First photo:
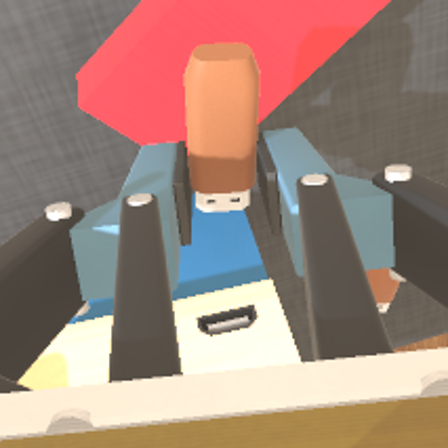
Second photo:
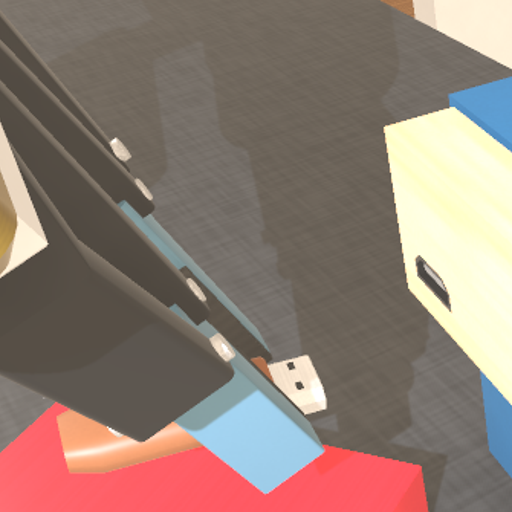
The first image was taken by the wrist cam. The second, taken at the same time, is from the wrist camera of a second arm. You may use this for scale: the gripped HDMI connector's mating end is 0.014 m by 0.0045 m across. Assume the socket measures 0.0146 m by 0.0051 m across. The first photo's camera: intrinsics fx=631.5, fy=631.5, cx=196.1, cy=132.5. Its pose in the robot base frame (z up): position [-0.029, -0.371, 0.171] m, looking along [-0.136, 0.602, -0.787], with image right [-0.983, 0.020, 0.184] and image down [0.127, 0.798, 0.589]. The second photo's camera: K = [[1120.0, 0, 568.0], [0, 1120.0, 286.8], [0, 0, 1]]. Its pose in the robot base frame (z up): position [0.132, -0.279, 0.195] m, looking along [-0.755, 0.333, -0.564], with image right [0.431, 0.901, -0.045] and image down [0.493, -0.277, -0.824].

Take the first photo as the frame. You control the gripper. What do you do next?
Swing the gripped HDMI connector's tail end 5 degrees left and 4 degrees away from the camera, pivoting on its tip. Roll it 8 degrees counterclockwise, as seen from its tail end. Move the gripped HDMI connector 2.5 mm left and 17.2 mm toward the camera. Then guide it straight in.
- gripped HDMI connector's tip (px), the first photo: (222, 205)
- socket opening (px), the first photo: (227, 321)
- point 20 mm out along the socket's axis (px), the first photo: (221, 273)
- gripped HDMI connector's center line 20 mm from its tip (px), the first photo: (222, 150)
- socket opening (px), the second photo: (432, 280)
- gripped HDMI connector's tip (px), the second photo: (316, 378)
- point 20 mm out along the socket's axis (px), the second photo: (340, 312)
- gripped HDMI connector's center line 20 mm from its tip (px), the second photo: (218, 403)
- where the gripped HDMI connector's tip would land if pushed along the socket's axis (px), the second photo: (432, 334)
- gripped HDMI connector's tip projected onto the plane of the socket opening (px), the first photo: (230, 270)
